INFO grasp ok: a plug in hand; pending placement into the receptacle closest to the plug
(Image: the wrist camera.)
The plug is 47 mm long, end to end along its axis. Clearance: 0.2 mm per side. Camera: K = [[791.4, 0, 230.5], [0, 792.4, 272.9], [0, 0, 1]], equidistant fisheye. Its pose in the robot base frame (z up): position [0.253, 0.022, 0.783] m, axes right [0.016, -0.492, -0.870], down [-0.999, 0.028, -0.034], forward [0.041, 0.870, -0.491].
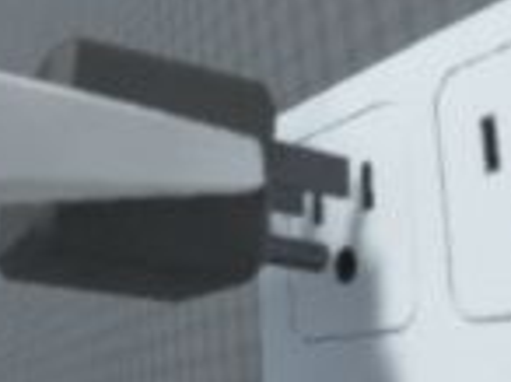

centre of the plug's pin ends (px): (324, 221)
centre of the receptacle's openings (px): (343, 227)
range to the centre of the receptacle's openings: 12.2 cm
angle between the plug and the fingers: 10°
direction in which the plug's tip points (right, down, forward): [0.89, 0.13, 0.43]
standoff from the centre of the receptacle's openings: 2.9 mm
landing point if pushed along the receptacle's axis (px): (339, 222)
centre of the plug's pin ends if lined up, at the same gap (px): (328, 226)
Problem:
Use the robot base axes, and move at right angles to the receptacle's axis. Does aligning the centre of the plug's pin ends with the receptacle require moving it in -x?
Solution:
yes
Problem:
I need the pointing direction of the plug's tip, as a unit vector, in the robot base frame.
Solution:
[-0.10, -0.06, -0.99]
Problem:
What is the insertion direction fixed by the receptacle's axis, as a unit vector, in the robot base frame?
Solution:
[0.00, 0.00, -1.00]
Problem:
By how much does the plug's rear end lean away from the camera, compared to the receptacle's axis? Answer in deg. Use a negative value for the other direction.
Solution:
+4
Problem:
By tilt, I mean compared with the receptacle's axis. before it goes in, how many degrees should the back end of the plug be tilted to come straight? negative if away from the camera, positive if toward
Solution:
+4°
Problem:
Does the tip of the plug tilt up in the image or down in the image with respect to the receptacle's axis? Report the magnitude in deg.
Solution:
down, 5°
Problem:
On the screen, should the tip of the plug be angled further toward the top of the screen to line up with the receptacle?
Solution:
Yes
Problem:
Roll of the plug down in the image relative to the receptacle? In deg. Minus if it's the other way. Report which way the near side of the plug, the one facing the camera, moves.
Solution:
0
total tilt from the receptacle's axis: 7°
